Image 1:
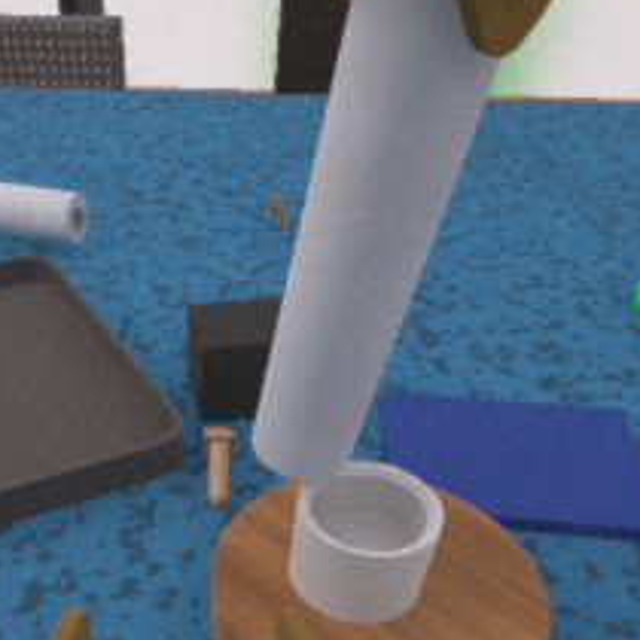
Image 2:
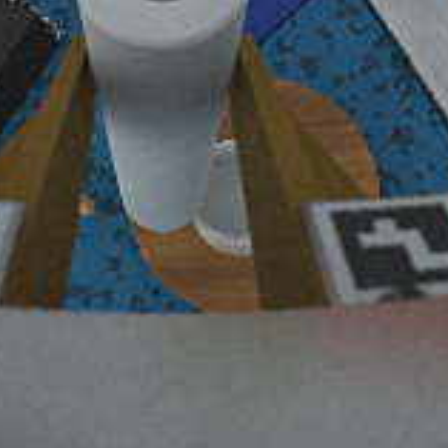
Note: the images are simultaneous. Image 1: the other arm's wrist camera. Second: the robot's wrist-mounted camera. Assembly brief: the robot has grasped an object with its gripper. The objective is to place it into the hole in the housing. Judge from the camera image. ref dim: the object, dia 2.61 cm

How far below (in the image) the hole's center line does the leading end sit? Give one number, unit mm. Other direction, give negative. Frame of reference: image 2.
0.4
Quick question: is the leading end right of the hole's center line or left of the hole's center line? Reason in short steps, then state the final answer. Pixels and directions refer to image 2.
Leading end at (162, 192), hole at (238, 191)
Gap along the axis ≈ 5.0 mm
Pushed straight in, it lands at (164, 195)
Its miss has a component of 74.3 px left
Scale that way ≈ 3.09 px/mm
Offset = 74.3 / 3.09 = 24.0 mm
Answer: Left
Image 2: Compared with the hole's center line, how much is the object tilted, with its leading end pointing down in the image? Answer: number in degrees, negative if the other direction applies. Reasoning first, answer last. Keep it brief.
Leading end at (162, 192)
50 mm back along its center line: (162, 145)
If it were straight, that would be at (134, 150)
The difference has a component of 4.4 px up in the image
At about 3.77 px/mm, that's 4.4 / 3.77 = 1.2 mm
Its top leans asin(1.2 / 50) = 1° that way, so its leading end points down in the image
Answer: 1
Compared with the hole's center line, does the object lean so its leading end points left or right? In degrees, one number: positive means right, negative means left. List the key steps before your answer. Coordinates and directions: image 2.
Leading end at (162, 192)
50 mm back along its center line: (162, 145)
If it were straight, that would be at (134, 150)
The difference has a component of 27.7 px right
At about 3.91 px/mm, that's 27.7 / 3.91 = 7.1 mm
Its top leans asin(7.1 / 50) = 8° that way, so its leading end points left
Answer: -8
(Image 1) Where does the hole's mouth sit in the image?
(369, 505)
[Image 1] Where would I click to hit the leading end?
(300, 445)
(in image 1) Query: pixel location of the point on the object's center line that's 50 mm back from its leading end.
(354, 268)
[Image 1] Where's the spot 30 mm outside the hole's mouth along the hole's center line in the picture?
(393, 403)
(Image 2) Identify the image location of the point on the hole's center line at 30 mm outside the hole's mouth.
(234, 169)
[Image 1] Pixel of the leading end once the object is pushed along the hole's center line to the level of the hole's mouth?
(298, 460)
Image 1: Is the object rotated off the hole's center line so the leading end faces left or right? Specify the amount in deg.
Left, 7 deg
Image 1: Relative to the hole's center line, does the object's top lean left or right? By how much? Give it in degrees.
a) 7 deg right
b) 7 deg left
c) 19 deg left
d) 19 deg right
a
